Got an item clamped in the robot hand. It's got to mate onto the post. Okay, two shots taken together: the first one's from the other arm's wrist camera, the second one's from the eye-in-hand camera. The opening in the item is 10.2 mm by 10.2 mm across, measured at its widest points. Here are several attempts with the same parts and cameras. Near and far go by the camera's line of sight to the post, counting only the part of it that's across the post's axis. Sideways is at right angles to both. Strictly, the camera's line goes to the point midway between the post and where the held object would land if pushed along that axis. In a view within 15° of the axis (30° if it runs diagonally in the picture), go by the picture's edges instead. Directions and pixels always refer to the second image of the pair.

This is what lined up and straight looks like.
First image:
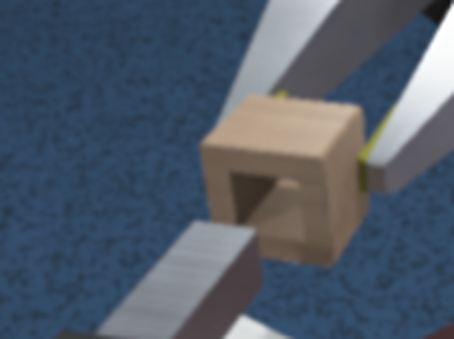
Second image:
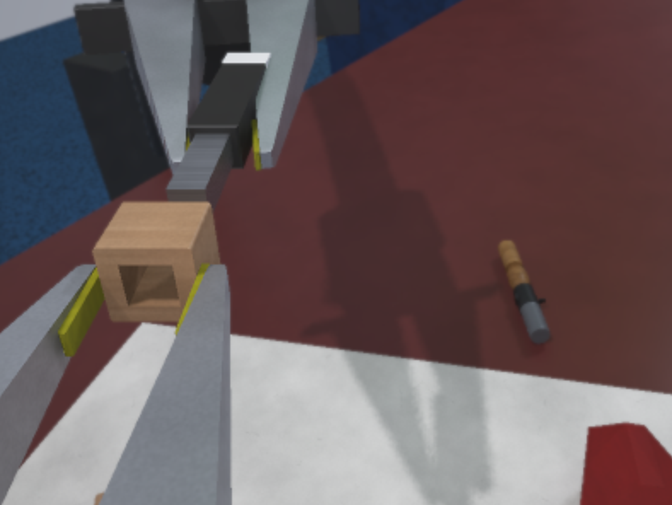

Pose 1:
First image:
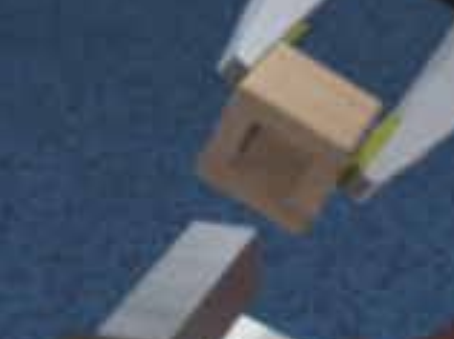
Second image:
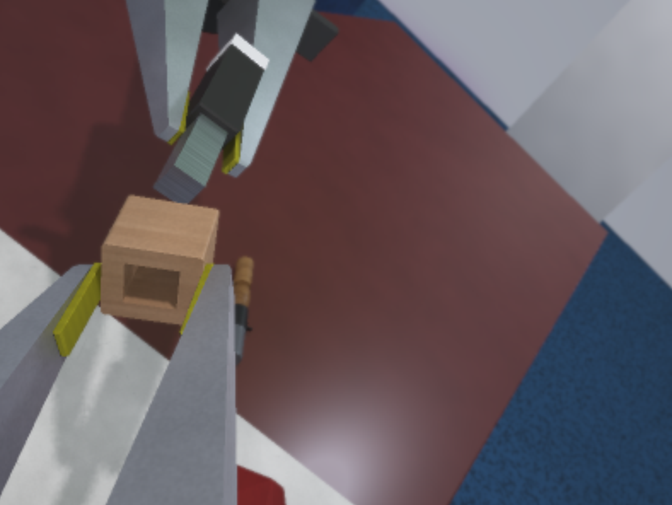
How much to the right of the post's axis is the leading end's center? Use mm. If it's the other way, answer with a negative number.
3.0

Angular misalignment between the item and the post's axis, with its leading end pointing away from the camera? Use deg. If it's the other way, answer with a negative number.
-1

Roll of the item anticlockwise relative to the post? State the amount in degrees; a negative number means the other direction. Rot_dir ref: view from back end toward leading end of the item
31

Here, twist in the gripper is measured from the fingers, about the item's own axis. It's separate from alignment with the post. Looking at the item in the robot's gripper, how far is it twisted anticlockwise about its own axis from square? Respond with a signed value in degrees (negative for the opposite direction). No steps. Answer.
-13

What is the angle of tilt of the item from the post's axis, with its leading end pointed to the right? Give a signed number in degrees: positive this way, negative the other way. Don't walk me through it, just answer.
-2
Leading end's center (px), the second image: (171, 235)

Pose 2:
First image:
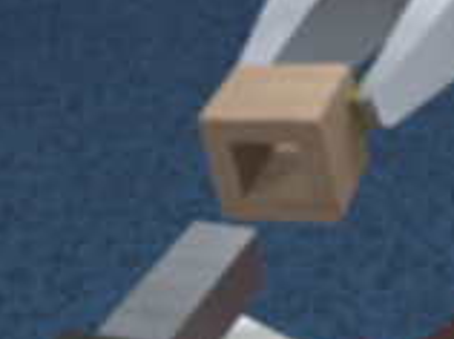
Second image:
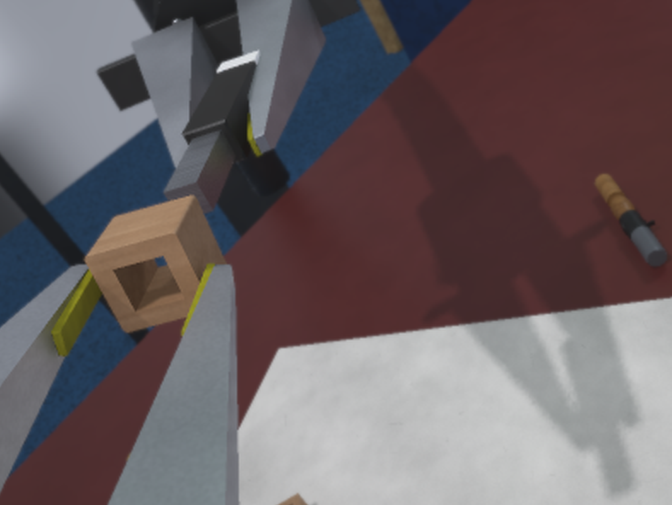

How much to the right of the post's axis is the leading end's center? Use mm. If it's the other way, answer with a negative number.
0.3

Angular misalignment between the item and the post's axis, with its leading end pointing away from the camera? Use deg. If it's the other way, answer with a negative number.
6

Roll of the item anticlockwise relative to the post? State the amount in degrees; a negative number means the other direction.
-4

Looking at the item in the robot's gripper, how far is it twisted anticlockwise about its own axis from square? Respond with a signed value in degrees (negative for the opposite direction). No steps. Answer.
16
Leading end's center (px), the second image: (171, 241)

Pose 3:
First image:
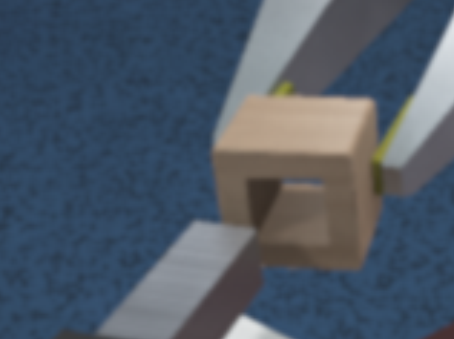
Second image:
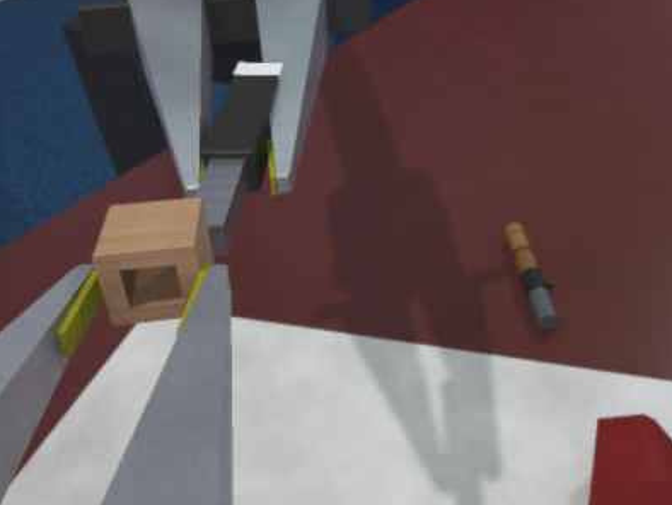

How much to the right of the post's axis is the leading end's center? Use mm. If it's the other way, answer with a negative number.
-8.5

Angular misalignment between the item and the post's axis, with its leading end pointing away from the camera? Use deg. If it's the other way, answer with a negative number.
4

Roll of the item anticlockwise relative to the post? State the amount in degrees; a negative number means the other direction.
0

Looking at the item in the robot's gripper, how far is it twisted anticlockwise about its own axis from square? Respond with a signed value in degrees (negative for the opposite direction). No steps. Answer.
0

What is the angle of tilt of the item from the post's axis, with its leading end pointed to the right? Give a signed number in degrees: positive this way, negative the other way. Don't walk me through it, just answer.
-8
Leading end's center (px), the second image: (163, 235)

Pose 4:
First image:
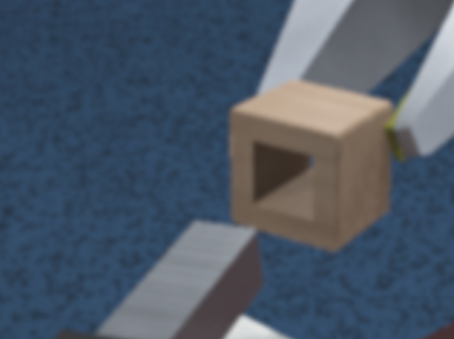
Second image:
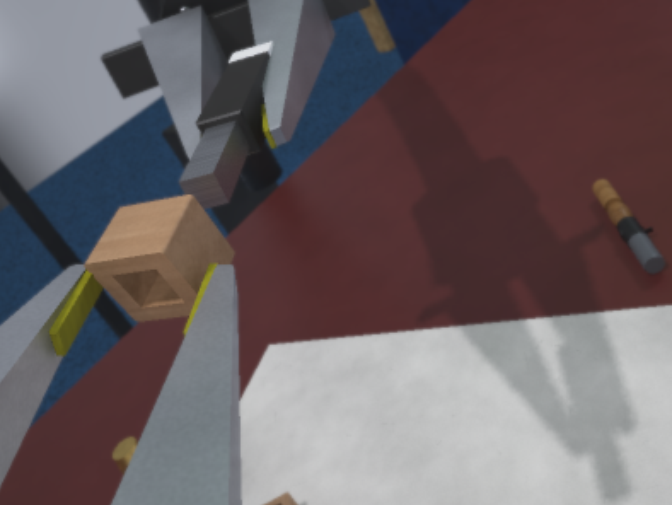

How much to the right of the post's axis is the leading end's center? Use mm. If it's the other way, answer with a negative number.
-1.6

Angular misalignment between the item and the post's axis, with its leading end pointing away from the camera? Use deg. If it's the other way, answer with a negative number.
-13

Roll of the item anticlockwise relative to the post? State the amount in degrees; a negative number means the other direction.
2

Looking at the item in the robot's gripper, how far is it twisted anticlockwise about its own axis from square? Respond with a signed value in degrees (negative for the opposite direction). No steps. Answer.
20

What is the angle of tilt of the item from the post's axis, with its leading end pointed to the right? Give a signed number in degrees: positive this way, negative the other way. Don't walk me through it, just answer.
2
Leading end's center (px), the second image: (178, 230)
